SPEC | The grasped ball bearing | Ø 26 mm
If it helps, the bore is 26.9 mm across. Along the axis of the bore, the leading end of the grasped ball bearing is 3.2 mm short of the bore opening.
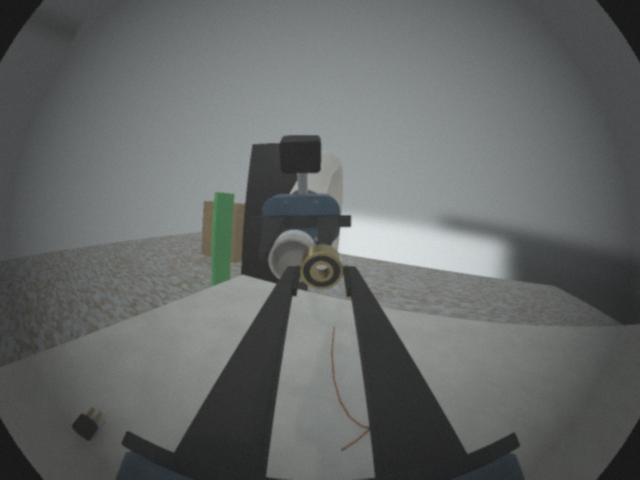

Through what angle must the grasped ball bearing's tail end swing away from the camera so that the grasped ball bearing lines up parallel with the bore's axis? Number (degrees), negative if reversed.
-8
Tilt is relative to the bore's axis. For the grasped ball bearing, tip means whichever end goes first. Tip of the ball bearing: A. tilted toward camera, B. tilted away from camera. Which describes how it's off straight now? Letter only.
A
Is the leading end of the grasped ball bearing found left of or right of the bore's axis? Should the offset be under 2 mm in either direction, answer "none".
Right
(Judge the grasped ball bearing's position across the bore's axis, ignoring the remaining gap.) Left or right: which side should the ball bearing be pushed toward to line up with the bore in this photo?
left
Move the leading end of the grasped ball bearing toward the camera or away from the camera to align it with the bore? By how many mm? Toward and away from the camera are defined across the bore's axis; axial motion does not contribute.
Away, 1.8 mm
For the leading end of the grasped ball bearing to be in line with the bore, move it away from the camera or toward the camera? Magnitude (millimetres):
Away, 1.8 mm
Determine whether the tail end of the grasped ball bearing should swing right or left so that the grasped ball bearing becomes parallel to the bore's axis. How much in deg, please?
Right, 2°
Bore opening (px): (292, 261)
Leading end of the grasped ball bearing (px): (321, 262)
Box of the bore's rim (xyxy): [271, 241, 312, 280]
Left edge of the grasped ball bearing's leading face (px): (301, 261)
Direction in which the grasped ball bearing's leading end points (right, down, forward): [0.01, -0.41, 0.91]
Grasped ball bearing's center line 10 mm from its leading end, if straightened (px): (322, 269)
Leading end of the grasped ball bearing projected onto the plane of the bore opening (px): (321, 260)
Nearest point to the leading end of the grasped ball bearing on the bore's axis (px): (291, 263)
